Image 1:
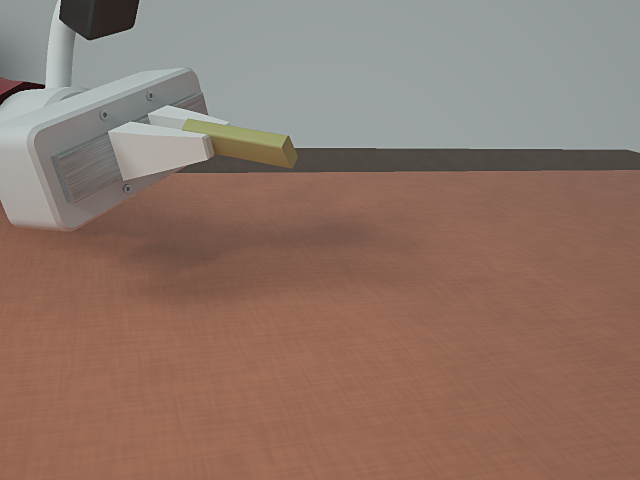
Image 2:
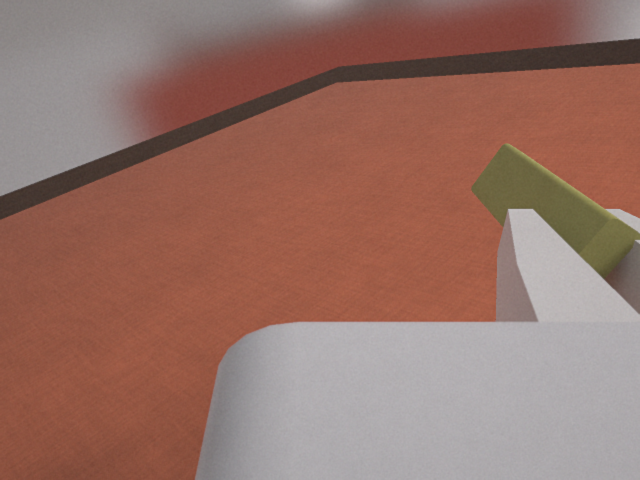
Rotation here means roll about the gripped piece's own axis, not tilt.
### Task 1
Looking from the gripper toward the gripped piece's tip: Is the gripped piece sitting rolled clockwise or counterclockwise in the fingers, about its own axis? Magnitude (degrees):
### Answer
clockwise, 30.2°

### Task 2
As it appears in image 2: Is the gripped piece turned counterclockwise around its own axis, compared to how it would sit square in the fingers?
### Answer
no

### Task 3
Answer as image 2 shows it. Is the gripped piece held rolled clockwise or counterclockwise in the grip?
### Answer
clockwise
